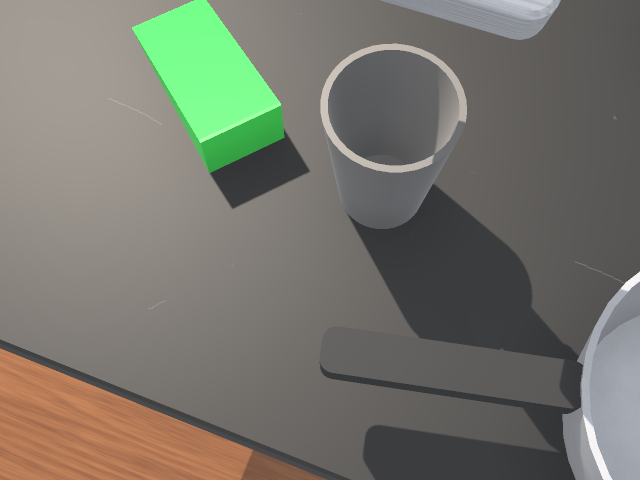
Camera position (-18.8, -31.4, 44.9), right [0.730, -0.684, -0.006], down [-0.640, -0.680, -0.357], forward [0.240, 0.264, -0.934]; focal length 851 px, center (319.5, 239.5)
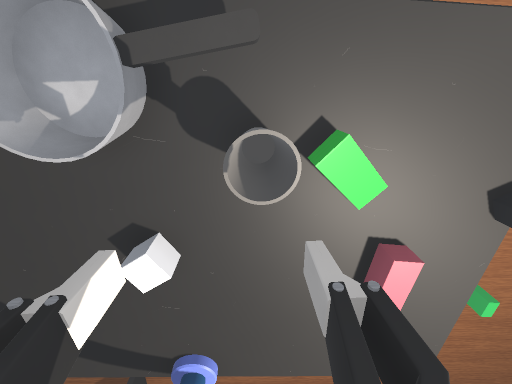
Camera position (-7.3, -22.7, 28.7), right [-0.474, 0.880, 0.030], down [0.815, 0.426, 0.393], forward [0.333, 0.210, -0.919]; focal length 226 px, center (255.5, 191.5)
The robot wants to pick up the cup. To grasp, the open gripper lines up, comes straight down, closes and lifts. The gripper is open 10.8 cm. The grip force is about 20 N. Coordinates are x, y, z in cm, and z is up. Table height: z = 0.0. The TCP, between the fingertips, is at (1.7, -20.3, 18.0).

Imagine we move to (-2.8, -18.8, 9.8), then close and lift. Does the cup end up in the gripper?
No.

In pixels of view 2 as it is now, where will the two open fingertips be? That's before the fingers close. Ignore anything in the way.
(202, 170) and (326, 165)
